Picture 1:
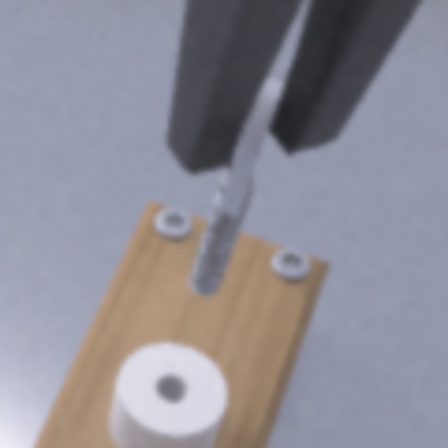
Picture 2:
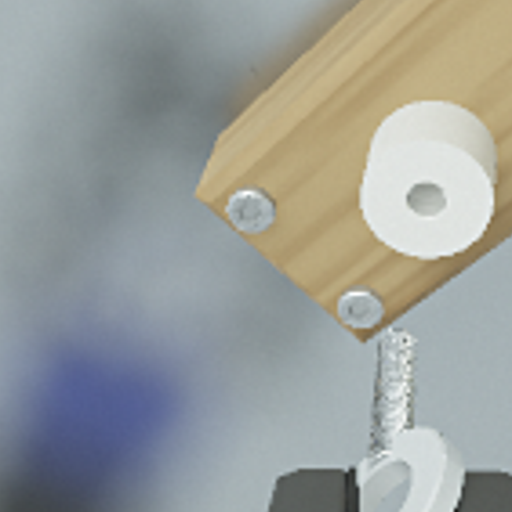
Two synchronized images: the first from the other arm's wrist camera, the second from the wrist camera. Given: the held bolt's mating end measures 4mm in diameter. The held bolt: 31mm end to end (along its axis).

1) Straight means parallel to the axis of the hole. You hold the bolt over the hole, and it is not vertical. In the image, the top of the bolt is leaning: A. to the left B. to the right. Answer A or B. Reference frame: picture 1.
B
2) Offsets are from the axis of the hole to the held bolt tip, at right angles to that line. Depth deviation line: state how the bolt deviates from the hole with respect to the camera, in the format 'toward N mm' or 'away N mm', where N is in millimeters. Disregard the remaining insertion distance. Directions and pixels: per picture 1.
toward 1.8 mm
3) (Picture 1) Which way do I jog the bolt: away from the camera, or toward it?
away
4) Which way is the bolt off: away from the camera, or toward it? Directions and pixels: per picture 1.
toward
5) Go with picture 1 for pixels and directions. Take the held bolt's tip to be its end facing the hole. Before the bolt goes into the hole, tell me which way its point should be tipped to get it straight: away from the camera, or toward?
Away
